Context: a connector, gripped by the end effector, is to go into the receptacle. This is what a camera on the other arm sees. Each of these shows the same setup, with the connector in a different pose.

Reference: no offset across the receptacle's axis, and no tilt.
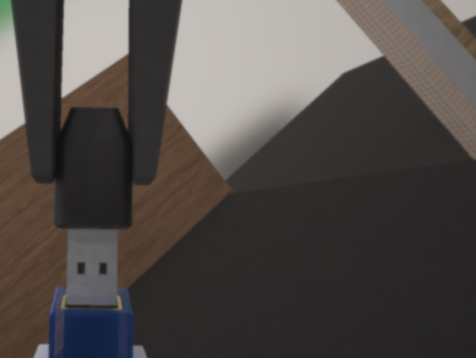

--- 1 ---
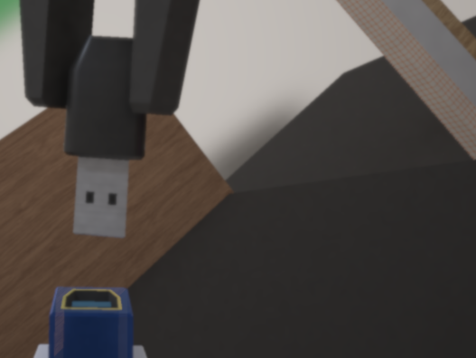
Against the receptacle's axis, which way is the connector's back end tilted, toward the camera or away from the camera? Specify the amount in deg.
toward, 2°
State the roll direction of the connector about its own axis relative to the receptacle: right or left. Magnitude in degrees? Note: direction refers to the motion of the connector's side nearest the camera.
left, 3°
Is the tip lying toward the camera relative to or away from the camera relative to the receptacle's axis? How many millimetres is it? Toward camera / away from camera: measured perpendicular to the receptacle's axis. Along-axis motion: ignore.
toward, 3 mm
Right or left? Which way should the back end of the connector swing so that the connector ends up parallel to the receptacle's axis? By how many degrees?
left, 3°
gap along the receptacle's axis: 12 mm

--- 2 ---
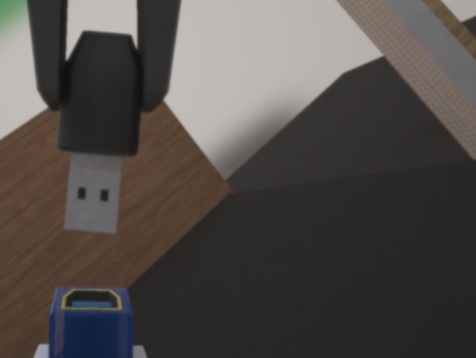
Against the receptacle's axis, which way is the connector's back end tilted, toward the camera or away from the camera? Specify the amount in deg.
toward, 2°
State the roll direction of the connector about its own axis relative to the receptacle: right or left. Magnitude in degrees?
0°
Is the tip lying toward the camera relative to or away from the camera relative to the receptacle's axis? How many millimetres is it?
toward, 4 mm
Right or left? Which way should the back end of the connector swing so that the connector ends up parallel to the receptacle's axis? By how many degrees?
left, 4°
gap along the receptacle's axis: 12 mm

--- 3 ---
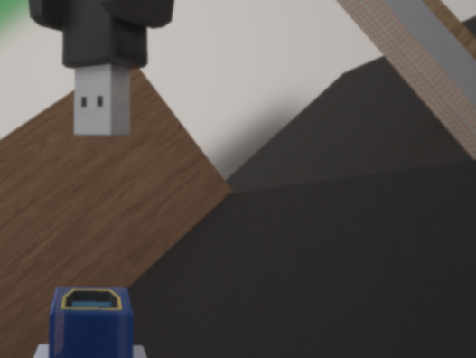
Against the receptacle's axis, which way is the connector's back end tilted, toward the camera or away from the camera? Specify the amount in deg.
0°
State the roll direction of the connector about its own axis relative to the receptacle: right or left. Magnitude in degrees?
left, 39°
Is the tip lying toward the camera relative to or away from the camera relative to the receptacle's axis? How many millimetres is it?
0 mm
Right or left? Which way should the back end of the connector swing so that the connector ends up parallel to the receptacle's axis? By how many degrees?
right, 1°
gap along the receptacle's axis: 27 mm

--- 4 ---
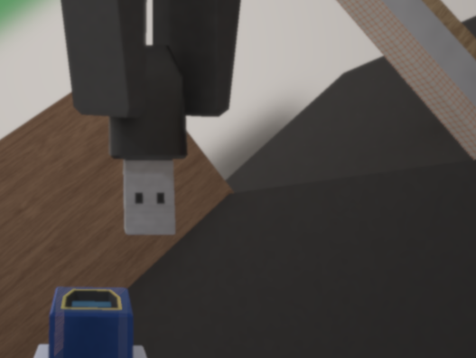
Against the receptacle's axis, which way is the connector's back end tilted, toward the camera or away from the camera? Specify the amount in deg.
away, 1°
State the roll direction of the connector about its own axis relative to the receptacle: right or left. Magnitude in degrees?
0°
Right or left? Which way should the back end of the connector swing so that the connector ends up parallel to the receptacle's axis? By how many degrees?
right, 1°
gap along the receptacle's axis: 11 mm

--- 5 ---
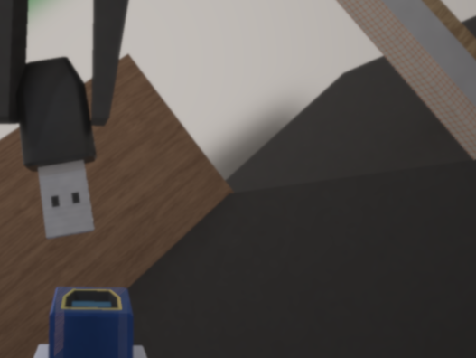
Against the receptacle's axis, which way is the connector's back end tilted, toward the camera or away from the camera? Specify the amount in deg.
away, 10°
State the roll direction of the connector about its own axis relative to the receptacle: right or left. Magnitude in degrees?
0°
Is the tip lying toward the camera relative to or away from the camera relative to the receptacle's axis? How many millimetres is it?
away, 2 mm
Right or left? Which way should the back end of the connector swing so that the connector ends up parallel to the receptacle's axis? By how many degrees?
right, 10°
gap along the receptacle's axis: 10 mm

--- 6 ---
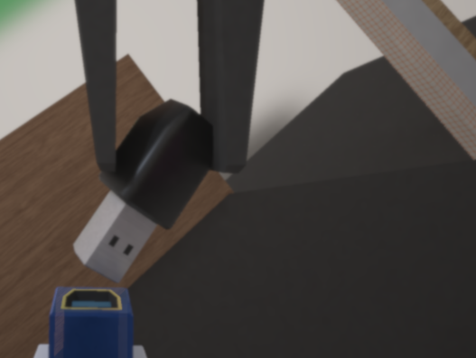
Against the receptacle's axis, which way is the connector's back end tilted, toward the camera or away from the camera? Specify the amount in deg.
away, 1°
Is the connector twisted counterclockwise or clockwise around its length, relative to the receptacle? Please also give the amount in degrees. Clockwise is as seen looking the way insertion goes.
counterclockwise, 30°
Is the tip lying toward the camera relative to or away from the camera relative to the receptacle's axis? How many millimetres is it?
away, 2 mm
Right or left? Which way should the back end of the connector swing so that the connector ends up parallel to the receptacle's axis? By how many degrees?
left, 35°
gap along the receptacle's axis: 5 mm
